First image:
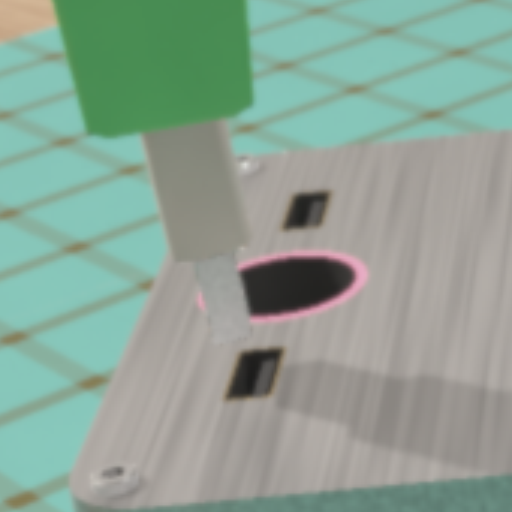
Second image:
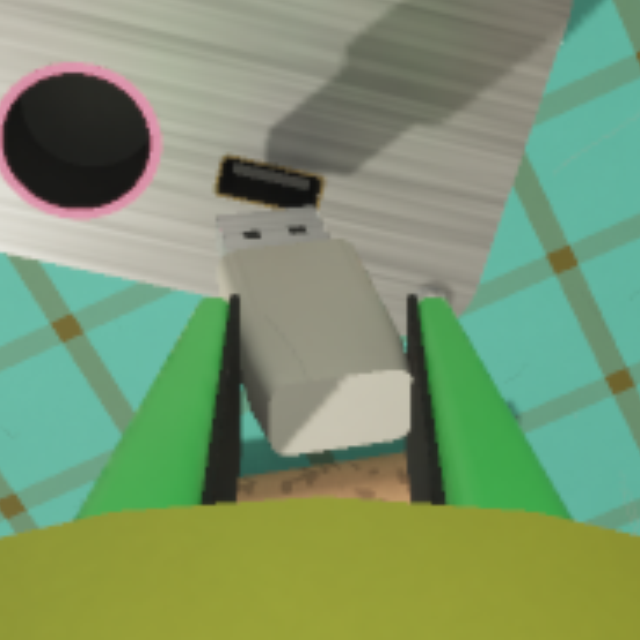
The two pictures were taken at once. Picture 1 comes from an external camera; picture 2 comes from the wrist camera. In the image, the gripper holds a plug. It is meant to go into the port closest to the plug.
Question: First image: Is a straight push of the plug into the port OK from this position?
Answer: Not yet. Tilt the plug's rear end 3° right and 11° away from the camera, pivoting on its leading end. Twist it 15° clockwise, as seen from its rear end. Move the plug 2.0 mm right. Then slide it straight in.
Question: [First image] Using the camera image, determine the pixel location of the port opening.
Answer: (255,373)
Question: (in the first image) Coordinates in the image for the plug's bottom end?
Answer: (226,312)
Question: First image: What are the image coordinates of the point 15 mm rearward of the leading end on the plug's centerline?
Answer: (199,199)
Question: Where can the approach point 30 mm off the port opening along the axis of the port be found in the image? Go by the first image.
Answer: (212,122)
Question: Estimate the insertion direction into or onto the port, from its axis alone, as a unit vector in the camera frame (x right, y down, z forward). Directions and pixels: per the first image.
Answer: [0.11, 0.94, 0.33]
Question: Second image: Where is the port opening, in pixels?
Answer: (269,185)
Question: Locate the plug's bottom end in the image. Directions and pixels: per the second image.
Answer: (265,226)
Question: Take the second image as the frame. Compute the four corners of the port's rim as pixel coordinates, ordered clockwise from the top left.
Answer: (225,156), (323,178), (313,214), (215,192)
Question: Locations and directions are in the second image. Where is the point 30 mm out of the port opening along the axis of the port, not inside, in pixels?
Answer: (271,302)
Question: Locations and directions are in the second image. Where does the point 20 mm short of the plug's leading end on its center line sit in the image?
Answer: (302,315)
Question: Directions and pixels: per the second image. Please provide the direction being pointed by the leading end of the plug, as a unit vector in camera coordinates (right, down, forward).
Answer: [-0.23, -0.38, 0.89]
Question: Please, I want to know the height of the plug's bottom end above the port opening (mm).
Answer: 7.7
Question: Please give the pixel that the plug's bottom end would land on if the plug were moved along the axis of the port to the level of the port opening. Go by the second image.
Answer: (265,200)
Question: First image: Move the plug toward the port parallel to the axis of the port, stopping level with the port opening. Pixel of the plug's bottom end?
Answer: (237,374)
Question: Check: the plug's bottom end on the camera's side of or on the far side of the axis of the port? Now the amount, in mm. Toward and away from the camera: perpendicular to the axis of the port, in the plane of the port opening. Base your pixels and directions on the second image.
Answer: 1.9 mm to the far side
